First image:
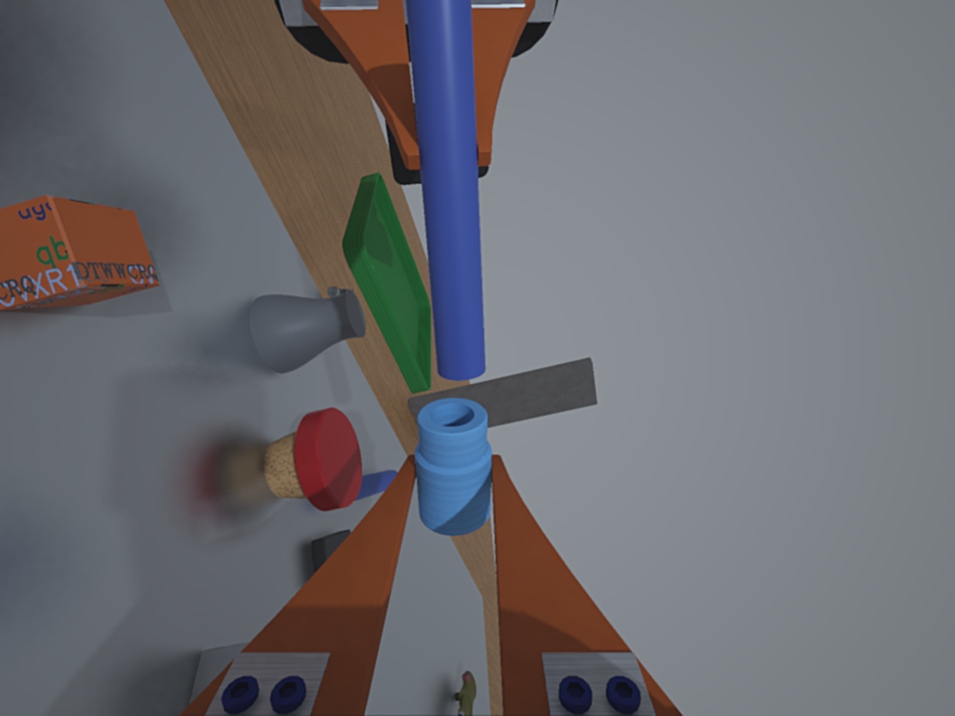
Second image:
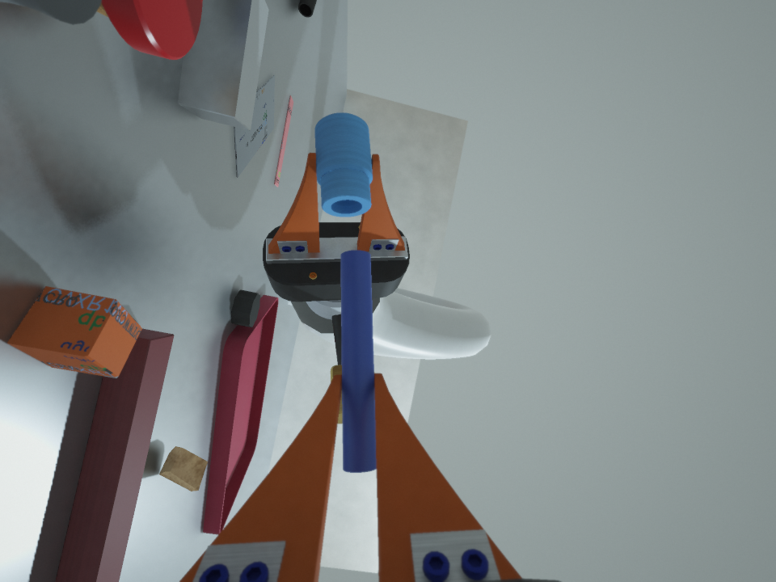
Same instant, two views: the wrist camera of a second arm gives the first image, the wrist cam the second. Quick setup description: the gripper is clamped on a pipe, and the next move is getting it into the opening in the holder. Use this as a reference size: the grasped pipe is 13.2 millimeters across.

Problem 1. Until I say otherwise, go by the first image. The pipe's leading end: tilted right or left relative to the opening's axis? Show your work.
Leading end at (461, 369)
50 mm back along its center line: (449, 172)
If it were straight, that would be at (458, 172)
The difference has a component of 9.2 px left
At about 4.39 px/mm, that's 9.2 / 4.39 = 2.1 mm
Its rear end leans asin(2.1 / 50) = 2° that way, so its leading end points right
Answer: Right

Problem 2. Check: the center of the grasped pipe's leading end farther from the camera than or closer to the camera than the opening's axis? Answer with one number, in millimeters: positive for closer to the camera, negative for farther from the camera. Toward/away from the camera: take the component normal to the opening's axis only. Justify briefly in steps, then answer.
The first image: leading end at (461, 369), opening at (452, 414)
The second image: leading end at (355, 255), opening at (346, 207)
Let g be the gap along the axis, d the offset away from the first image's camera, and s the offset to the right in the first image
s ≈ 2.9 mm
In the first image it looks 12.0 mm out along the axis: 0.85 g + 0.52 d - 0.01 s = 12.0
In the second image it looks 20.9 mm out along the axis: 0.9 g - 0.44 d + 0.01 s = 20.9
Solving: g = 19.2 mm, d = -8.2 mm
Answer: 8.2

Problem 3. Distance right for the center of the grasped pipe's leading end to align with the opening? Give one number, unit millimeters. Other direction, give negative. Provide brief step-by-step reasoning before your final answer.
Leading end at (461, 369), opening at (452, 414)
Gap along the axis ≈ 19.1 mm
Pushed straight in, it lands at (462, 429)
Its miss has a component of 9.7 px right
Scale that way ≈ 3.37 px/mm
Offset = 9.7 / 3.37 = 2.9 mm
Answer: -2.9

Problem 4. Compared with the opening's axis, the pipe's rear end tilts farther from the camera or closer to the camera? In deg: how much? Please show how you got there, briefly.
If it were straight, the pipe would be seen about 64° from end-on
It's seen about 65° from end-on
Its rear end leans 65 - 64 = 1° farther from the camera, so its leading end points closer to the camera
Answer: Farther, 1°
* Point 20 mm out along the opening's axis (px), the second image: (349, 251)
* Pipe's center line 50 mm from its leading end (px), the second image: (358, 371)
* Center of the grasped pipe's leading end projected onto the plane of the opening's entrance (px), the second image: (353, 215)

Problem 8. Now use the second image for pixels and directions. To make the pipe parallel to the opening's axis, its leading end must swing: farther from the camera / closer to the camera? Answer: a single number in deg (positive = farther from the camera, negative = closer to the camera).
-1

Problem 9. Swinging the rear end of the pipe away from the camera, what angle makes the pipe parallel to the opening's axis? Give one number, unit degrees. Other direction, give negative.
1

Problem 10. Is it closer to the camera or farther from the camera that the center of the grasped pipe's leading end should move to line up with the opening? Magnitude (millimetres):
Closer, 8.4 mm

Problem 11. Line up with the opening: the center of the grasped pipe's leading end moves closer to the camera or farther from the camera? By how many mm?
Closer, 8.4 mm
